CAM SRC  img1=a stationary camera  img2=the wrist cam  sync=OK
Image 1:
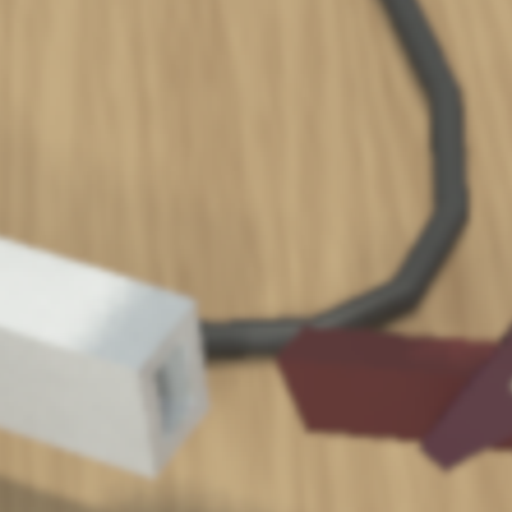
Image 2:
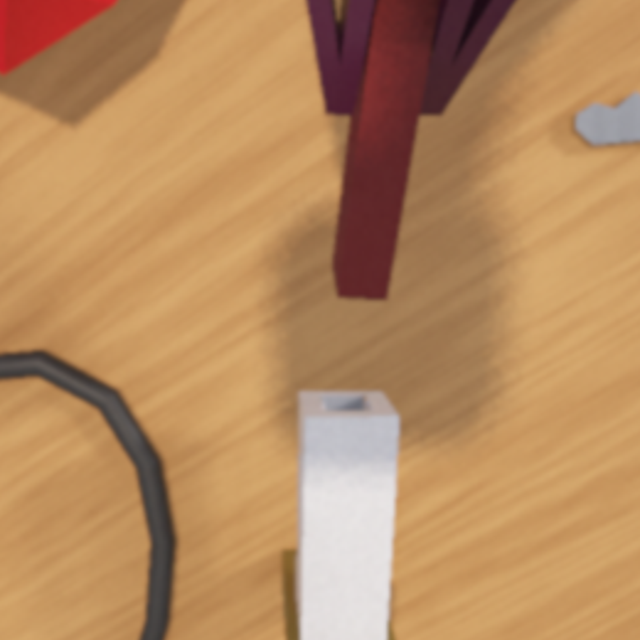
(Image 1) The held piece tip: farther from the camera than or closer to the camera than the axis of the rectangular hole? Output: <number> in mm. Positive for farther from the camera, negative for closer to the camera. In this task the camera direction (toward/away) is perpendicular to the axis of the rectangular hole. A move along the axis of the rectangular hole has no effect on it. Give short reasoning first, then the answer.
Image 1: tip at (302, 379), rectangular hole at (174, 390)
Image 2: tip at (358, 283), rectangular hole at (345, 402)
Let g be the gap along the axis, d the offset away from image 1's camera, and s the offset downward in image 1
s ≈ -5.7 mm
In image 1 it looks 13.5 mm out along the axis: 0.9 g + 0.43 d = 13.5
In image 2 it looks 1.1 mm across the axis (right is positive): -0.75 d + 0.66 s = 1.1
Solving: g = 18.1 mm, d = -6.5 mm
Final answer: -6.5
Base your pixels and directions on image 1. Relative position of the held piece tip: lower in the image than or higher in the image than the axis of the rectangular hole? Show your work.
Tip at (302, 379), rectangular hole at (174, 390)
Gap along the axis ≈ 18.0 mm
Pushed straight in, it lands at (166, 336)
Its miss has a component of 48.9 px up in the image
Scale that way ≈ 8.55 px/mm
Offset = 48.9 / 8.55 = 5.7 mm
Final answer: higher
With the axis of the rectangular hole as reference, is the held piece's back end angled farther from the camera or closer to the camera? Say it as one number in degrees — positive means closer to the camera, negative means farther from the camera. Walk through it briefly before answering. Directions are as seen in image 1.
If it were straight, the held piece would be seen about 67° from end-on
It's seen about 51° from end-on
Its back end leans 67 - 51 = 16° closer to the camera, so its tip points farther from the camera
Final answer: 16
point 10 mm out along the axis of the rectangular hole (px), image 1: (248, 413)
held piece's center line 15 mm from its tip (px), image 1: (405, 388)
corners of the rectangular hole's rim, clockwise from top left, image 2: (320, 395), (363, 395), (372, 411), (326, 411)
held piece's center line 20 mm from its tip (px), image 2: (382, 118)
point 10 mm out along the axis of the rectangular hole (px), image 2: (348, 335)
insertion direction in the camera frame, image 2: [0.00, 0.93, 0.36]
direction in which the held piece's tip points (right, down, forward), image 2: [-0.07, 0.76, 0.64]
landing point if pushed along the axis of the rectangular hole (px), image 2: (353, 416)
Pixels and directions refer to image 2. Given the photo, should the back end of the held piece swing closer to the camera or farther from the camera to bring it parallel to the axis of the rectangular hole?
farther
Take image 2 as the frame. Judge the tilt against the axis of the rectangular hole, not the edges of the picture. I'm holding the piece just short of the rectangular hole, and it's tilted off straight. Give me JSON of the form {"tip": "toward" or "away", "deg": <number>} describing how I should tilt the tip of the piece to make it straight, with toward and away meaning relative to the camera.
{"tip": "toward", "deg": 18}
